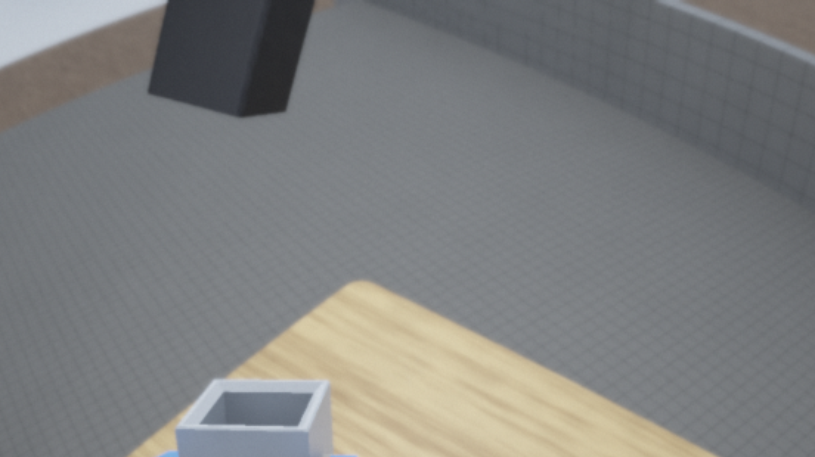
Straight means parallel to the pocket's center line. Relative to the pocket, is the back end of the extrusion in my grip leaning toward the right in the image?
Yes
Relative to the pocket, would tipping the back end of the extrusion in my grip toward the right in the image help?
No
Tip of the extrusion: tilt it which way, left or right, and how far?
14° to the right
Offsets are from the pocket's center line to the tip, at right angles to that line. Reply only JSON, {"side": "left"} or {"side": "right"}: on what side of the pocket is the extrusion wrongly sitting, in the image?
{"side": "left"}
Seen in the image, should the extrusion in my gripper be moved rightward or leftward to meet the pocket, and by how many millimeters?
Rightward, 4.0 mm
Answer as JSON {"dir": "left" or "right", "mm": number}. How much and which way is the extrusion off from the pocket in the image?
{"dir": "left", "mm": 4.0}
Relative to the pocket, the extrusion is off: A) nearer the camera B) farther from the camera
A
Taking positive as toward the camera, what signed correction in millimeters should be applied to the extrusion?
-1.8 mm
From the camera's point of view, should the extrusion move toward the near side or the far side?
Toward the far side.
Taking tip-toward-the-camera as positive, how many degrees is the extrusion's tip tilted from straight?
-9 degrees
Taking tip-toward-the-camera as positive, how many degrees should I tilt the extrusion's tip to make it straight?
9 degrees
